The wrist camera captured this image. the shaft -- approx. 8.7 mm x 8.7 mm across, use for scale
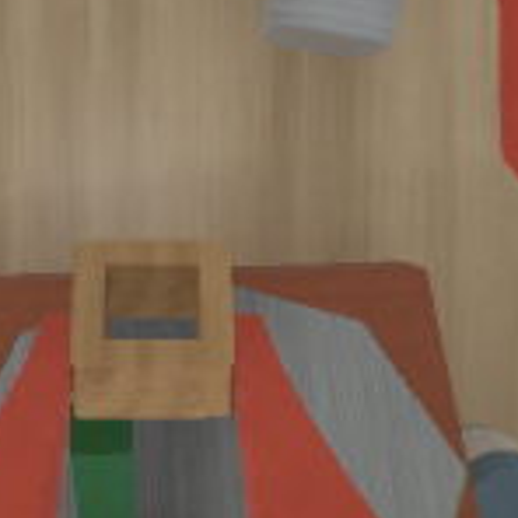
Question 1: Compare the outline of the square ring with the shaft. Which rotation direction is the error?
Clockwise
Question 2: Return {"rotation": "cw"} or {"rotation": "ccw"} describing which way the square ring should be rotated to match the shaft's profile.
{"rotation": "ccw"}
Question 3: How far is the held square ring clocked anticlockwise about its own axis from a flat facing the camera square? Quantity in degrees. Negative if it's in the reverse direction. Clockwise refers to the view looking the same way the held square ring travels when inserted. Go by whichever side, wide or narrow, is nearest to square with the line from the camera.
-1
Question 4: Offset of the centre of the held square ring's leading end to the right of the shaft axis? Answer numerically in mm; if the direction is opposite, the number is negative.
8
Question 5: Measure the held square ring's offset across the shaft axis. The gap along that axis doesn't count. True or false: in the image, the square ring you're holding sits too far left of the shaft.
False
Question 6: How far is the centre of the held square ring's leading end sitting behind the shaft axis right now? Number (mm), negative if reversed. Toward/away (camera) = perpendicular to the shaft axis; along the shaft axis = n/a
7
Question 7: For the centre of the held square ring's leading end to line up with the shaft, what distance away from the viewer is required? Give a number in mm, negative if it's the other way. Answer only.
-7
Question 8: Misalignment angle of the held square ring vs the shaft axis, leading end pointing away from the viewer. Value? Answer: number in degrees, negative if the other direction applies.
-2
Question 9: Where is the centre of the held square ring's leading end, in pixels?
(153, 355)
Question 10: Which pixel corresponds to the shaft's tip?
(101, 427)
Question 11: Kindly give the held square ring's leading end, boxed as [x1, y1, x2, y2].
[74, 295, 232, 419]
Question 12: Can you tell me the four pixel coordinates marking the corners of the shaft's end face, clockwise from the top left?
(70, 402), (131, 400), (133, 453), (70, 455)
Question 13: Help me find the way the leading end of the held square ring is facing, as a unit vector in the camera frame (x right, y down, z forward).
[0.01, 0.61, 0.80]
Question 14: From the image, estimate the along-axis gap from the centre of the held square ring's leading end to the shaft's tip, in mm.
7 mm
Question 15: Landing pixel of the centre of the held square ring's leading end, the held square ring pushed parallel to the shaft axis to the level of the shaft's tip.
(153, 383)
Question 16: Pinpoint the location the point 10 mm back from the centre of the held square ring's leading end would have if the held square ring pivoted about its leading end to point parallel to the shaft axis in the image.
(153, 312)
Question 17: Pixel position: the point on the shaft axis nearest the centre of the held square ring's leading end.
(99, 400)
